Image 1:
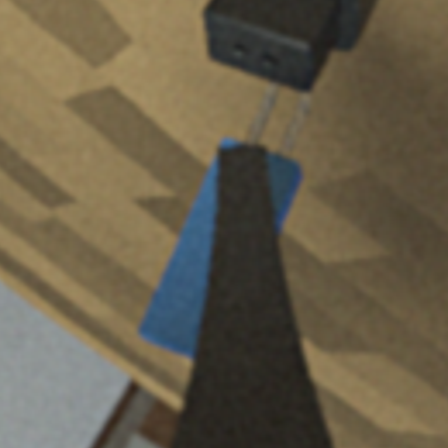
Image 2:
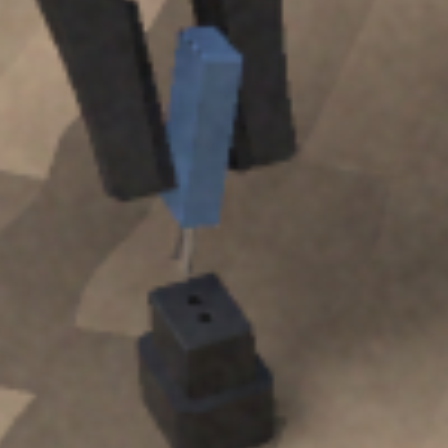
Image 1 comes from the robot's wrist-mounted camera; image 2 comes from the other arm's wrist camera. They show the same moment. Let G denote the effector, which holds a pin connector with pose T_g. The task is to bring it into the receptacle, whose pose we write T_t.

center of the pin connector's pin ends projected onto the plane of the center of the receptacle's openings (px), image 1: (301, 70)
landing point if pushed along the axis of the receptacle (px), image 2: (181, 283)
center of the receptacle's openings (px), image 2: (200, 307)
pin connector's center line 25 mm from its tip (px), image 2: (206, 69)
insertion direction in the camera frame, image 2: [0.03, 0.76, 0.65]
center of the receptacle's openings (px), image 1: (255, 55)
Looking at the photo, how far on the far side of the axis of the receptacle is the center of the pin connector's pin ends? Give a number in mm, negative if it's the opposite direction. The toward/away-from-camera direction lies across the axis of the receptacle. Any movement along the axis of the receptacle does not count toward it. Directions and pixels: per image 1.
-2
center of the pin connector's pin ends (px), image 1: (290, 91)
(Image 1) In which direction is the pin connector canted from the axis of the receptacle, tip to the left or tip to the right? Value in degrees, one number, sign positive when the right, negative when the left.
-6
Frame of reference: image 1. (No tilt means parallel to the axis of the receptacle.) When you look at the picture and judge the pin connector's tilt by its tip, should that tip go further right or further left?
The tip should go further right.
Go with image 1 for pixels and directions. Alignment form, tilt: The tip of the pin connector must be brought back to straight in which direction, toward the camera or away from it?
The tip must be brought back 11° away from the camera.
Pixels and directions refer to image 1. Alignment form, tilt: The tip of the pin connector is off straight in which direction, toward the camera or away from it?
The tip is off straight by 11° toward the camera.
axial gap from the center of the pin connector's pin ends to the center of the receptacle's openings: 3 mm
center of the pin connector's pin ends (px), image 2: (179, 264)
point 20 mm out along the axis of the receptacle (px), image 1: (163, 211)
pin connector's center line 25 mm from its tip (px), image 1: (193, 322)
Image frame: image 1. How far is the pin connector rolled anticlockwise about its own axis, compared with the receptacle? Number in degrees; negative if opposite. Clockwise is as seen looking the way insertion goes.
-2
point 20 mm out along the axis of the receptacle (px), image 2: (189, 165)
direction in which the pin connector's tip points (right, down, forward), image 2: [-0.14, 0.83, 0.54]
